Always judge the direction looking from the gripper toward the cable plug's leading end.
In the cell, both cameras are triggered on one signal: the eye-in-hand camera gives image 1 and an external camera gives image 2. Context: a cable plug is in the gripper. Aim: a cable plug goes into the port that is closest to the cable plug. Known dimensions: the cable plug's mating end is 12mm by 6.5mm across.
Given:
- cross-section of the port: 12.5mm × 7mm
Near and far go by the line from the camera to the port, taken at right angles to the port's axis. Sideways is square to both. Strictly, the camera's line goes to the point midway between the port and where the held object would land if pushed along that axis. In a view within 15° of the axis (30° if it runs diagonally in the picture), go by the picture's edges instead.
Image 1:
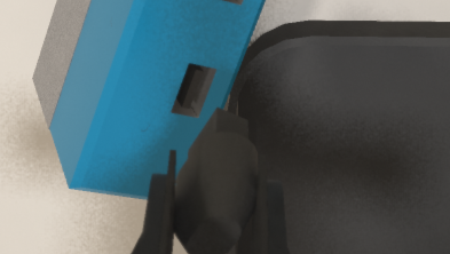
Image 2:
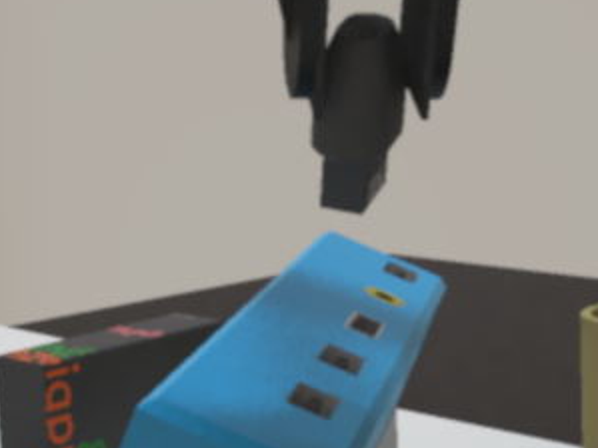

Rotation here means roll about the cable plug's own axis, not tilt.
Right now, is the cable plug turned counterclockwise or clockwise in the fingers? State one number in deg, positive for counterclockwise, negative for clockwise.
-25
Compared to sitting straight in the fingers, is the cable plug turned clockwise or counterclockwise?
Clockwise
